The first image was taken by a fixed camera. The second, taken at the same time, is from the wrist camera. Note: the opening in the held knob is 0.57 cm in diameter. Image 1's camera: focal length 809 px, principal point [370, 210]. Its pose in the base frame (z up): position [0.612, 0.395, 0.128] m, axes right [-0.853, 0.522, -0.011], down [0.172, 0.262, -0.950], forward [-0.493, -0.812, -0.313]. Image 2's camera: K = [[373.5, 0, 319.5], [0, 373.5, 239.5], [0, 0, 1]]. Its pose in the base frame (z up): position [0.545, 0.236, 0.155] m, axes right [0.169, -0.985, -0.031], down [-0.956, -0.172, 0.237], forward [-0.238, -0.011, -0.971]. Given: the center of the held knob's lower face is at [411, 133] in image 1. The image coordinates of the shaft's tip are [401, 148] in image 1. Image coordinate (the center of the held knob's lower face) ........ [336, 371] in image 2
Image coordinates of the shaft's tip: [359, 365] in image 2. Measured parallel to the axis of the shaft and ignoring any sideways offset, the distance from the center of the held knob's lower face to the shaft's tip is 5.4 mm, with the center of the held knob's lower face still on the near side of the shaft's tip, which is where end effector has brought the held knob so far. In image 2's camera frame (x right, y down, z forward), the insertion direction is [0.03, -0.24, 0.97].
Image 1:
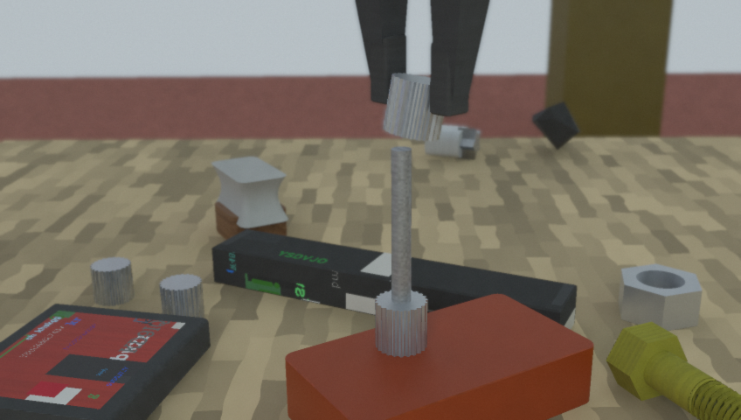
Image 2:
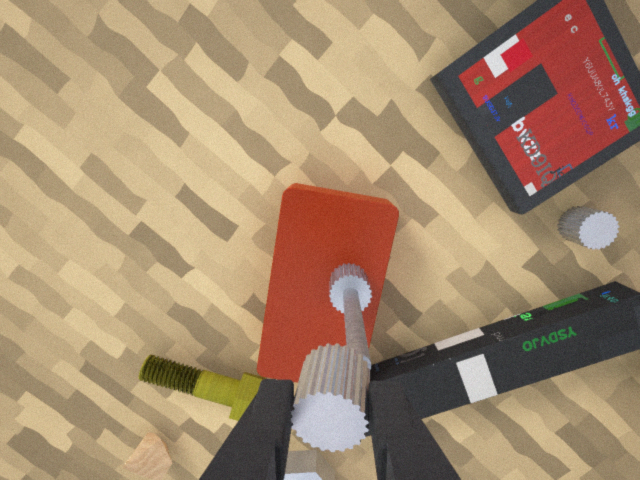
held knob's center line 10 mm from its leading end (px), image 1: [418, 94]
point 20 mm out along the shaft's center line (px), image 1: [401, 72]
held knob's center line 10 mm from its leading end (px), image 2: [330, 406]
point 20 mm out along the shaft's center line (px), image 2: [367, 427]
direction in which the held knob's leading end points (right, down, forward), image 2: [0.14, -0.37, 0.92]
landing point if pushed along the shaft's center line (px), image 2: [335, 357]
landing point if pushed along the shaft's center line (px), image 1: [410, 153]
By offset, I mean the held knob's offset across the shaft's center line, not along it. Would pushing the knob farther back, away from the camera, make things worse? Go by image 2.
No
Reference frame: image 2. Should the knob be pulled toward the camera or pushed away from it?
pushed
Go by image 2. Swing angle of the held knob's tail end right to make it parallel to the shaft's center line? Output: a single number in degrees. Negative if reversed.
7
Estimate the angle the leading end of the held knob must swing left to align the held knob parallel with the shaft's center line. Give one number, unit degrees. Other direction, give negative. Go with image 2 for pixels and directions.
7
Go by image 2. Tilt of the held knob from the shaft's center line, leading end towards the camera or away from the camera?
towards
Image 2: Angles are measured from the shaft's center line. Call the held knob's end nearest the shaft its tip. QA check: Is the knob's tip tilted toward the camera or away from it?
The tip is tilted 8° toward the camera.
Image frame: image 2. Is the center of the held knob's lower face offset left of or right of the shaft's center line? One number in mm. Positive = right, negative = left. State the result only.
-5
